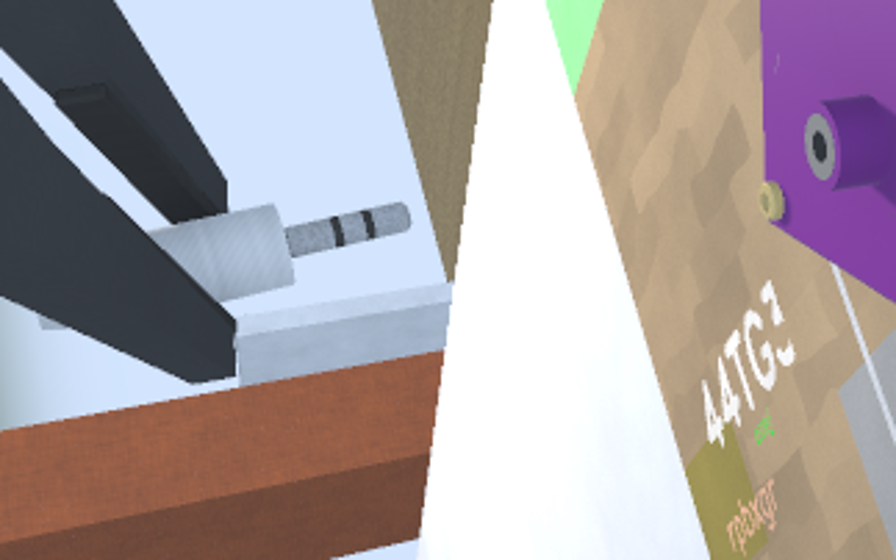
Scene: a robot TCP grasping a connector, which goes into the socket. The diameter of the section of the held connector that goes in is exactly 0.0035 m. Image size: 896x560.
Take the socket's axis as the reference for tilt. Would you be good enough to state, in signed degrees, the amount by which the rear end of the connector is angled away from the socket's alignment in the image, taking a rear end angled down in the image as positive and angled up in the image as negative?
+5°

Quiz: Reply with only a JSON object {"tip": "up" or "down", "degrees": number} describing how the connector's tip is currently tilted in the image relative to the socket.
{"tip": "up", "degrees": 5}

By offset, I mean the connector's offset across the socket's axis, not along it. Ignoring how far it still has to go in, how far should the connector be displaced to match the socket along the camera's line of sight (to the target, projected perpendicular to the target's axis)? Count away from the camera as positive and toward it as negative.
-2 mm

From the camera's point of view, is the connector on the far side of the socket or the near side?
The far side

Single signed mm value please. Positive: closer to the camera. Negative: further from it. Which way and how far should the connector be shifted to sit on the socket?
2

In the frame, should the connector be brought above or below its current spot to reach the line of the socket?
Above

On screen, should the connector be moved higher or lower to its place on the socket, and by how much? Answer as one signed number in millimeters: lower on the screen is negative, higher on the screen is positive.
+1 mm
